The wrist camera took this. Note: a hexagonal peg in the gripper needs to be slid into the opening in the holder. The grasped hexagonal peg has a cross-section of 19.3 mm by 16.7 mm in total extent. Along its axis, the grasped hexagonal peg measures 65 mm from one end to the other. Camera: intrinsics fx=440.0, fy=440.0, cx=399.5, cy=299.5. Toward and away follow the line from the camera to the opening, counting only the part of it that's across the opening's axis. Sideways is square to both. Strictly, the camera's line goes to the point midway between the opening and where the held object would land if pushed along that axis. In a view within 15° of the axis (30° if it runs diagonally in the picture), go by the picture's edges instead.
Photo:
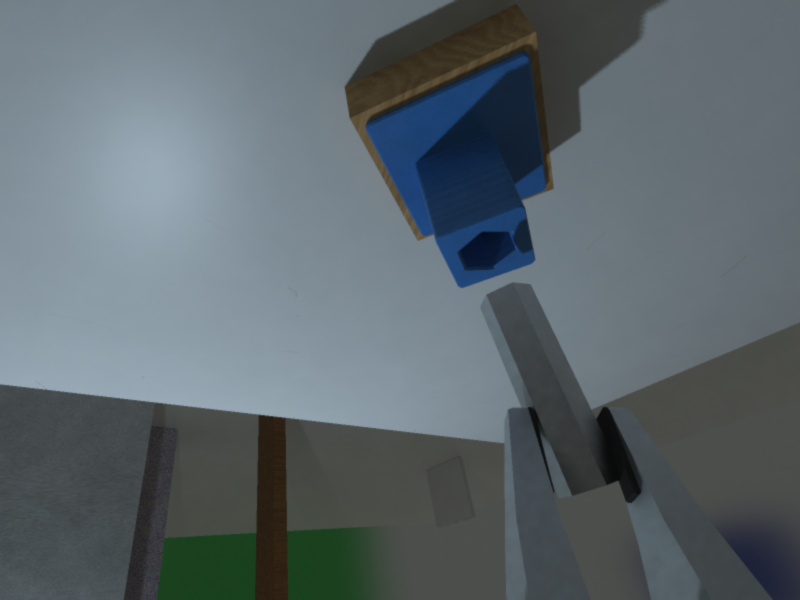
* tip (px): (504, 295)
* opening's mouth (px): (488, 251)
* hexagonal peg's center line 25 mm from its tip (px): (533, 360)
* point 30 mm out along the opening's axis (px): (513, 321)
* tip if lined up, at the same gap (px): (501, 287)
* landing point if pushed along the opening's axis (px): (492, 261)

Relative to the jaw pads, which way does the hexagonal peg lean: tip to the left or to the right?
left

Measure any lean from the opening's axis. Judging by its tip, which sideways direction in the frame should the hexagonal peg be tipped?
Right

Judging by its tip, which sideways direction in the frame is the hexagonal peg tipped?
Left

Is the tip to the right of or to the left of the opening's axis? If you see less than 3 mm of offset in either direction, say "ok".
ok

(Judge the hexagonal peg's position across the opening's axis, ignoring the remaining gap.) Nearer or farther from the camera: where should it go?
nearer

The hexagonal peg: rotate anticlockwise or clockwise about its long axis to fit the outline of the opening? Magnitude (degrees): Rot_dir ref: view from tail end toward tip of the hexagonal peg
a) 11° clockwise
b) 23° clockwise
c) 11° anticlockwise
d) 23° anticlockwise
d

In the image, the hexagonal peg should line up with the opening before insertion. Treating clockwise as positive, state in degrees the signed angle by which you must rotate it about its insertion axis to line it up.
-23°

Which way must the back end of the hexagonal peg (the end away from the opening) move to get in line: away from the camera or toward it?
Toward it

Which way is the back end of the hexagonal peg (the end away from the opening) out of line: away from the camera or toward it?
Away from the camera
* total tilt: 10°
